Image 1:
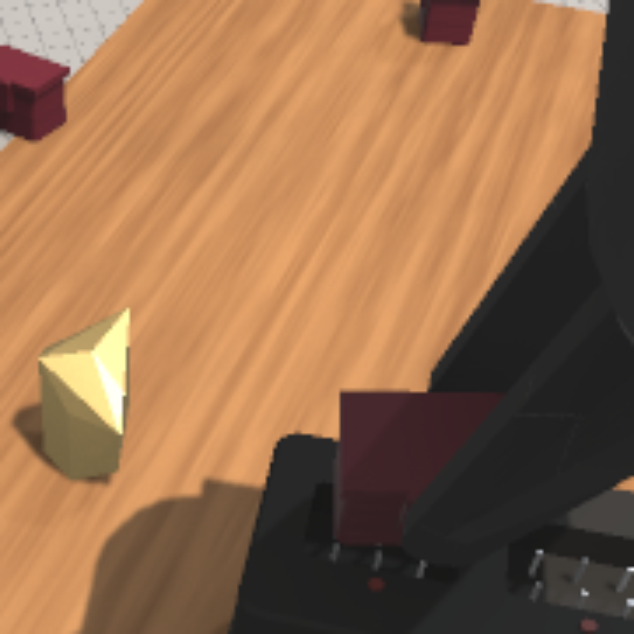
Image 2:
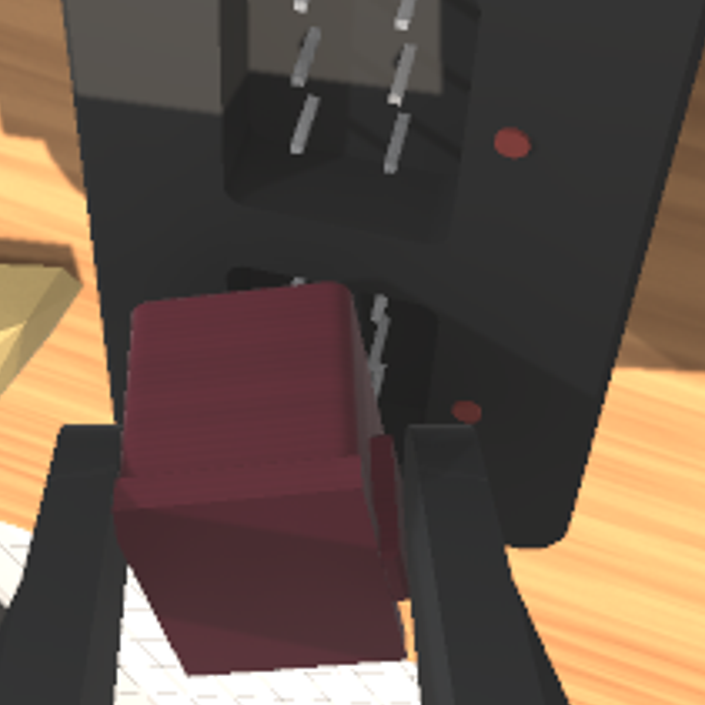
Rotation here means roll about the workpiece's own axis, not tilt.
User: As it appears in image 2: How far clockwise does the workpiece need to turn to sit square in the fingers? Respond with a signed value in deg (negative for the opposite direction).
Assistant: 10
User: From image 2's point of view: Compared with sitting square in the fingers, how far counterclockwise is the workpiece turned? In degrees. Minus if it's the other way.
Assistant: 10
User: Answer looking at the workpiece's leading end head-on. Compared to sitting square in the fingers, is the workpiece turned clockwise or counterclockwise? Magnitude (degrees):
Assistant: clockwise, 10 degrees
